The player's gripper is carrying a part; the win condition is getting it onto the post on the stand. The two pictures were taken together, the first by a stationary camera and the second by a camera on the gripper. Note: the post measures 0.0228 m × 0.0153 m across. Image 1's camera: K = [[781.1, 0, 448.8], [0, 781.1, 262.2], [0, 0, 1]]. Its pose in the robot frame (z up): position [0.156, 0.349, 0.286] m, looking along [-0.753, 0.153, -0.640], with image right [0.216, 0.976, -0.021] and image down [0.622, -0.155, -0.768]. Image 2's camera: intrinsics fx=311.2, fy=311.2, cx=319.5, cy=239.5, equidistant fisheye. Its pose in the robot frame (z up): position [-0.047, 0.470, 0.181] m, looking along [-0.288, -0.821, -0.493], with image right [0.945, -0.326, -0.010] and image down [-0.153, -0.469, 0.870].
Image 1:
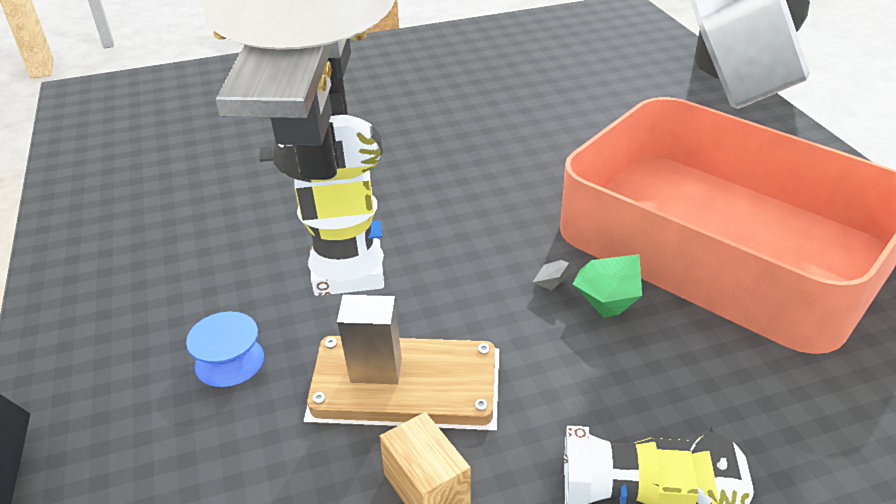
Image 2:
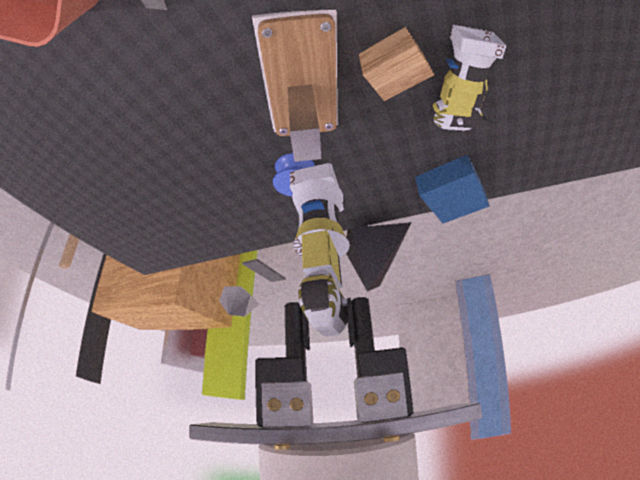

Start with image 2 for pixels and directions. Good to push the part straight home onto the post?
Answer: Not yet. Tilt the part's rear end 3° right, pivoting on its leading end. Roll it 12° clockwise, as seen from its rear end. Move the part 3.1 mm left and 4.2 mm closer to the camera. Then push it straight on.

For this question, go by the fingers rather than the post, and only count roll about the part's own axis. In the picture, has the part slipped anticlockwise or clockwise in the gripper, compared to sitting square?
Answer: anticlockwise

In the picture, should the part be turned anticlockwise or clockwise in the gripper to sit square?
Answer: clockwise

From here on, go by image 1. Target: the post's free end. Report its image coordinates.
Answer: (366, 309)

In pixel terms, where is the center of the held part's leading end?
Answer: (348, 274)

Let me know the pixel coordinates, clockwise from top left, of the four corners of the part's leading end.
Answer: (313, 261), (381, 253), (384, 288), (314, 296)

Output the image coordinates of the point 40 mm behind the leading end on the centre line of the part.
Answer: (335, 198)

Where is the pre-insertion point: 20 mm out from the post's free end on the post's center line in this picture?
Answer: (361, 277)

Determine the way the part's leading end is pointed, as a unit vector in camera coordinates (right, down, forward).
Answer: [0.03, 0.72, 0.69]

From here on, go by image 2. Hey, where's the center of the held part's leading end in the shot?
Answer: (317, 184)

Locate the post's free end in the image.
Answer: (306, 145)

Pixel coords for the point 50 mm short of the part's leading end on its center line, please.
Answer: (323, 277)

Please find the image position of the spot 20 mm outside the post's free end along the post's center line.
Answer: (309, 172)

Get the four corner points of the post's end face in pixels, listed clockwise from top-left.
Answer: (289, 131), (319, 128), (321, 158), (294, 161)

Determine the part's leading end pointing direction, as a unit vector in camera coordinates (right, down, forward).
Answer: [-0.06, -0.87, 0.49]

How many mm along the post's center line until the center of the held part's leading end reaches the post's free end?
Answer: 25.2 mm

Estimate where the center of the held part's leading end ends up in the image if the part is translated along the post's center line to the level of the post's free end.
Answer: (312, 150)

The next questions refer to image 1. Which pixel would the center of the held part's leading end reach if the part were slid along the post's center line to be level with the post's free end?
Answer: (355, 314)

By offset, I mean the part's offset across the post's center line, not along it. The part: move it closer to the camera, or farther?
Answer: Farther
